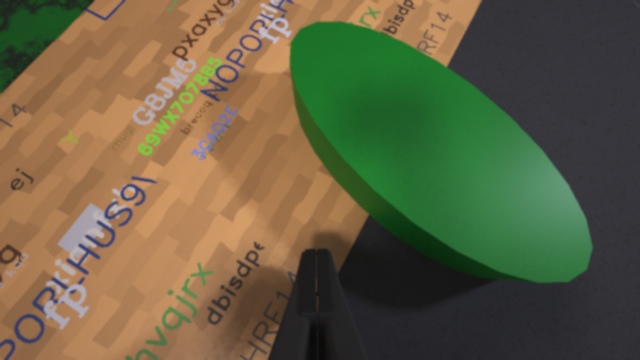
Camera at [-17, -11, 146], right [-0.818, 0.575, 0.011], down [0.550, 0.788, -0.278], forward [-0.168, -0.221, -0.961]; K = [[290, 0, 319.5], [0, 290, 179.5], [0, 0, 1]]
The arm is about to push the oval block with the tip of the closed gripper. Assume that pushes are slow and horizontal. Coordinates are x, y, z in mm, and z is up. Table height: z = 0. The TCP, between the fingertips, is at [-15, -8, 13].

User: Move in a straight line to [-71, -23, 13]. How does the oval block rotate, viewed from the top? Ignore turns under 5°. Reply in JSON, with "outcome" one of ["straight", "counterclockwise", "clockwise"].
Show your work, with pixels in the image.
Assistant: The push goes from [316, 272] to [395, 175].
In the image, it goes mostly up.
The center of mass is at [412, 151]. Projected to the push's height, it's at [409, 154].
The push's line passes through the center of mass.
Pushing up, through the center of mass, slides it with almost no turn.
Answer: {"outcome": "straight"}
